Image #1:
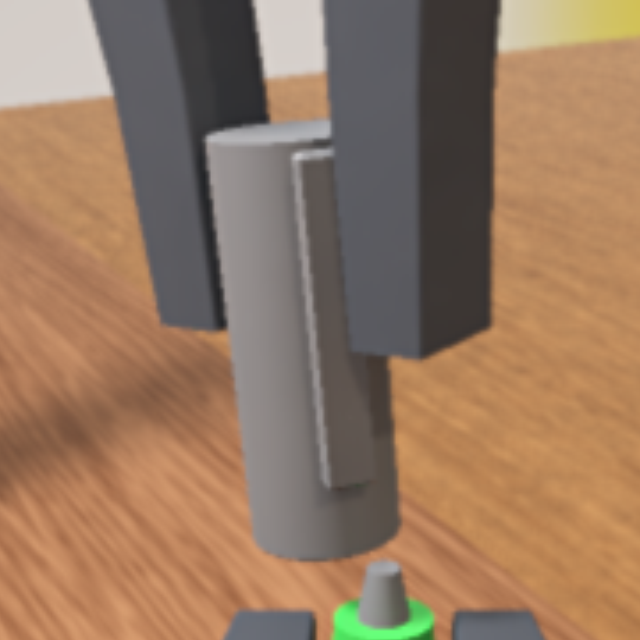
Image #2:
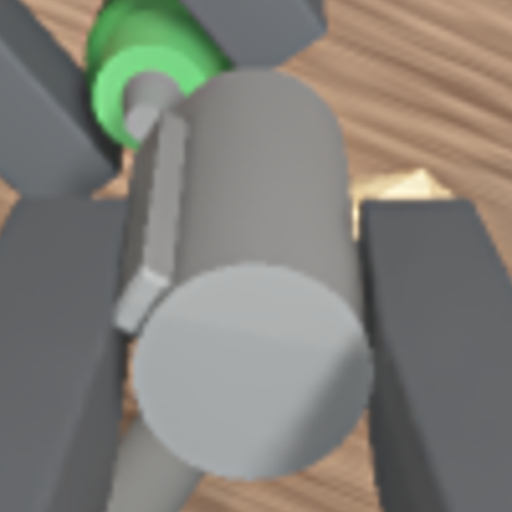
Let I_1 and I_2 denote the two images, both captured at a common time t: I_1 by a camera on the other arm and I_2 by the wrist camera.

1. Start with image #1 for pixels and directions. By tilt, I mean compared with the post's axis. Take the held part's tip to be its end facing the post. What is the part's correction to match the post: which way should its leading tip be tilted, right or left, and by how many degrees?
Left, 4.1 degrees
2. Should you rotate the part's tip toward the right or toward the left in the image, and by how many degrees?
Toward the left, 4.1°
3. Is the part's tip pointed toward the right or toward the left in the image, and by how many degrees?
Toward the right, 4.1°
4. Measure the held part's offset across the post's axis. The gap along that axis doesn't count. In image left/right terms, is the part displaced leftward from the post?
Yes
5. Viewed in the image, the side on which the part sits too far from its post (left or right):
Left
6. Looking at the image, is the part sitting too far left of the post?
Yes
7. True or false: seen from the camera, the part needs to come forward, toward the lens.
True
